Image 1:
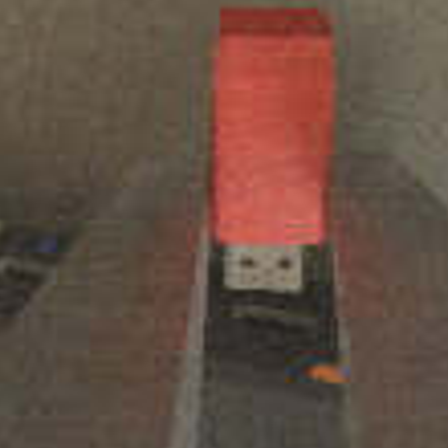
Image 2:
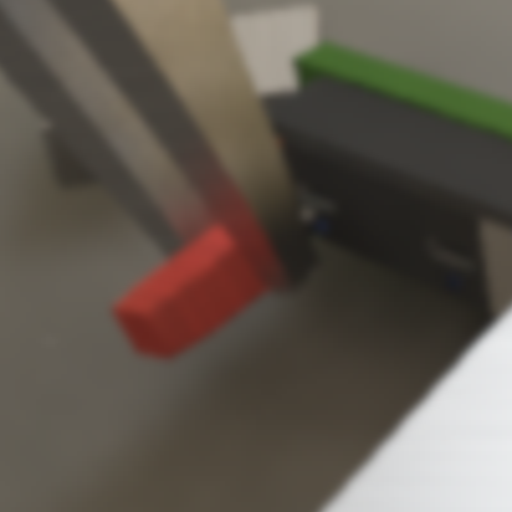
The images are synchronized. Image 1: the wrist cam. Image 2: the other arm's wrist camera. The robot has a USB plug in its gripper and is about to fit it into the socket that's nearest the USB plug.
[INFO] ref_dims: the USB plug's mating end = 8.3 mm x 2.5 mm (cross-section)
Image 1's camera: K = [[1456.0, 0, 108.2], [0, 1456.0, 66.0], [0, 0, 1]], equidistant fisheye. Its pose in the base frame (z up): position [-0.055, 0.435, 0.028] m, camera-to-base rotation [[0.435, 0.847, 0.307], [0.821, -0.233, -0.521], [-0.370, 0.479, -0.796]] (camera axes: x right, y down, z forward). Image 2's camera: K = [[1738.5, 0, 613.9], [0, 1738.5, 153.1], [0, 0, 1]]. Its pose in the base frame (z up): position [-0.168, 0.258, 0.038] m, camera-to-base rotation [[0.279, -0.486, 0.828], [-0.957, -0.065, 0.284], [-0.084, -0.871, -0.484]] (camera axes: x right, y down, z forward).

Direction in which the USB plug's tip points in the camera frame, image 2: [0.63, -0.53, 0.57]
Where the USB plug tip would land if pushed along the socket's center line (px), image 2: (320, 202)
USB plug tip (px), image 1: (265, 285)
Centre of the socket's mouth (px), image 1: (272, 317)
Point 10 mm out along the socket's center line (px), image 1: (273, 238)
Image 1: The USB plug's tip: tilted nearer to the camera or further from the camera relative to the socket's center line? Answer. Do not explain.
Nearer
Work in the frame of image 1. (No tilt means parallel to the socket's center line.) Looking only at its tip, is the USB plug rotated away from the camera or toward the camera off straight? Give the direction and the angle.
Toward the camera, 7°
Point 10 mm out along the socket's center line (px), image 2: (260, 230)
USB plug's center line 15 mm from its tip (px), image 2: (218, 275)
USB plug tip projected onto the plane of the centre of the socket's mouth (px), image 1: (265, 313)
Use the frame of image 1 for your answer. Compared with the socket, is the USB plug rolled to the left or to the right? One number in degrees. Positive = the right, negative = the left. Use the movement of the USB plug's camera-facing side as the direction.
17
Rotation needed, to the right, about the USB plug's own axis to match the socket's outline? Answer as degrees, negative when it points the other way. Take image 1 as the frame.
-17
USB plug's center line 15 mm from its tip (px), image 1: (270, 151)
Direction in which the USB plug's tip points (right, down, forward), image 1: [0.01, 0.92, 0.39]
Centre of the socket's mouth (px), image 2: (315, 198)
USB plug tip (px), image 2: (301, 214)
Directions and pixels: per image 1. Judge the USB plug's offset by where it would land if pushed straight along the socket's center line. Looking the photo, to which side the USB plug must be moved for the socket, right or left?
Right
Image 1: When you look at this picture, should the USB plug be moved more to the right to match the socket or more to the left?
right
